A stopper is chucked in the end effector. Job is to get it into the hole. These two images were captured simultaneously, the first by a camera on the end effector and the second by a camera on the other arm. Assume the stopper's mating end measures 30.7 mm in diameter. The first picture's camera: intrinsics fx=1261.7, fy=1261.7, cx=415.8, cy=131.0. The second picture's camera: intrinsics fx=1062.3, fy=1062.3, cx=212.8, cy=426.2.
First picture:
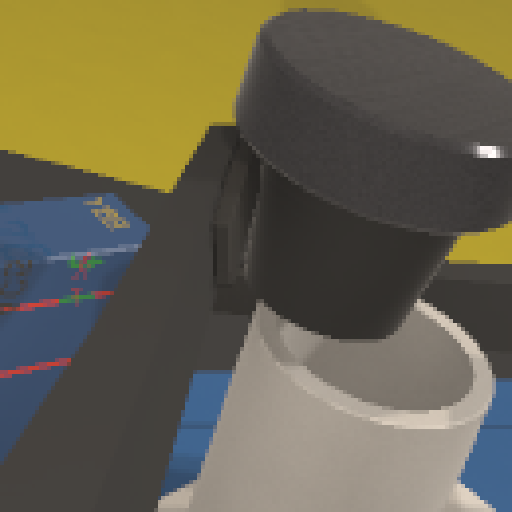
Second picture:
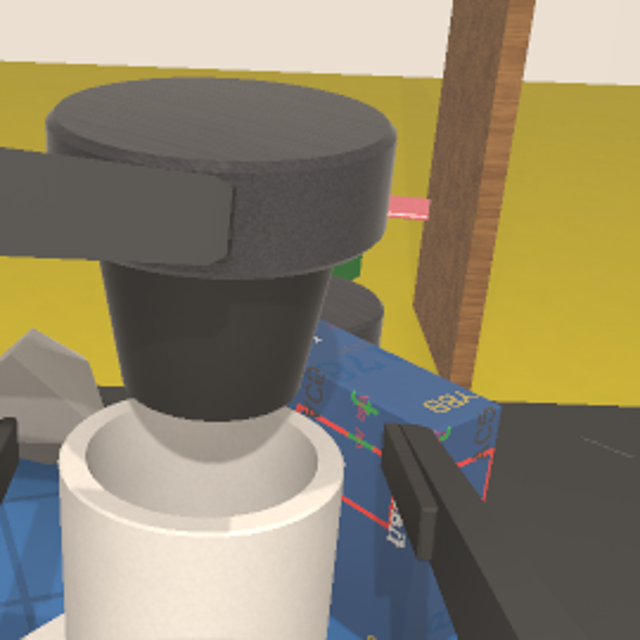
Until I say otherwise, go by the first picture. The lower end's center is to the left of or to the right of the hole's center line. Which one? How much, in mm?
Left, 10.1 mm
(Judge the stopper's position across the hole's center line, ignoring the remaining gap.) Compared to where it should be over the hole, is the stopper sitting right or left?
left
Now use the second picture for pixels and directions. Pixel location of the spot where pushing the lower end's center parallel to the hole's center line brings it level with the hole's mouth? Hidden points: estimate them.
(209, 417)
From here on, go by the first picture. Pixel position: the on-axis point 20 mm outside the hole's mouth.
(420, 233)
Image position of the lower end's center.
(325, 291)
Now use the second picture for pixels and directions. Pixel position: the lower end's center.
(211, 377)
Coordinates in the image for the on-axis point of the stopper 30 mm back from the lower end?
(220, 165)
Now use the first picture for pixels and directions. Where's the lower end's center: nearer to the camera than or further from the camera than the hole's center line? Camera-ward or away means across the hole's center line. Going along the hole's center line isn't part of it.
Nearer
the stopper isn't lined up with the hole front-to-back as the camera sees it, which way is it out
forward, toward the camera
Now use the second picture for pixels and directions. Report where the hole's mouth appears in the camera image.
(202, 453)
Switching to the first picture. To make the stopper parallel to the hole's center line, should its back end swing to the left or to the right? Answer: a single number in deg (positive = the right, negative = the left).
-1.2
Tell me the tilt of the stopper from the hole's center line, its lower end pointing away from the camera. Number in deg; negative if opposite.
-0.6
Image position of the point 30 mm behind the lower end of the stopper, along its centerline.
(393, 114)
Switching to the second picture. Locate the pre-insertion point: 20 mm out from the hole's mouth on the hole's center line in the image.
(206, 315)
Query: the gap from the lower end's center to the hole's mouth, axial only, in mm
6.3 mm
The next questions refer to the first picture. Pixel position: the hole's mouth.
(377, 344)
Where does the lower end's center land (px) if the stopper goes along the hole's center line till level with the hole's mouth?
(312, 326)
